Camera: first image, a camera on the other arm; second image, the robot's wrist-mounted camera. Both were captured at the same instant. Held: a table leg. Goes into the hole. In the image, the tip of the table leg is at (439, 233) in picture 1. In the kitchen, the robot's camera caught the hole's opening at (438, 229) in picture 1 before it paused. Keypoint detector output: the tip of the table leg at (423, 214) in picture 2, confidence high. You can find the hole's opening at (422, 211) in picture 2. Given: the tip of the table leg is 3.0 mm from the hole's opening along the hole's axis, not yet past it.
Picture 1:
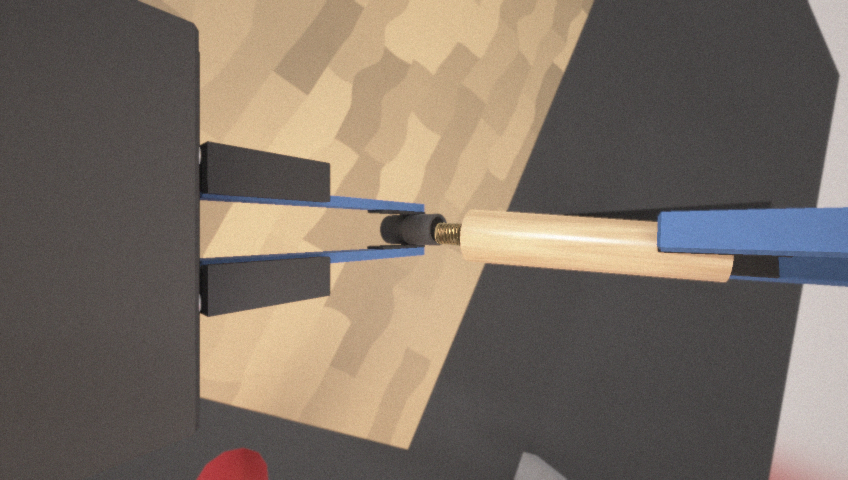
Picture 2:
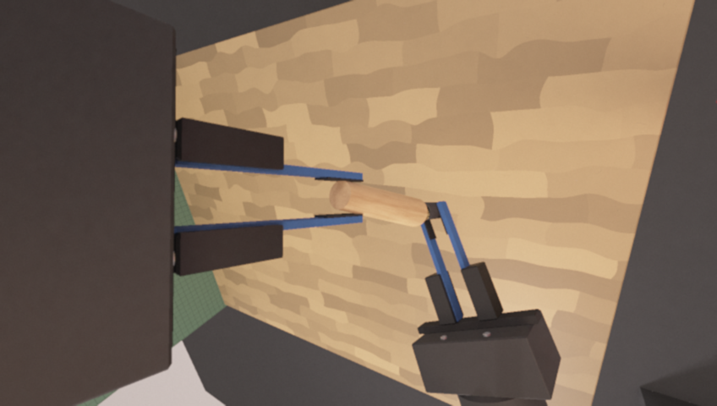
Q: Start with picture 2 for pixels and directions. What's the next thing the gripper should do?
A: Tilt the table leg's tail end 9 degrees down in the image, pivoting on its tip. Move the table leg 2.7 mm up in the image and 2.4 mm farther from the camera. Then push it straight in.
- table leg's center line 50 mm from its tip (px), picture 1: (556, 241)
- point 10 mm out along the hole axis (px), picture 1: (456, 229)
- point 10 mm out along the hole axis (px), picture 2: (416, 211)
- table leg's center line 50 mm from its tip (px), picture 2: (389, 206)
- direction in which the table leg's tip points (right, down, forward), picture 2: [0.64, 0.16, 0.75]
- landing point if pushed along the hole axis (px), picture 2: (425, 214)
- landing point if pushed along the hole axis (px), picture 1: (434, 233)
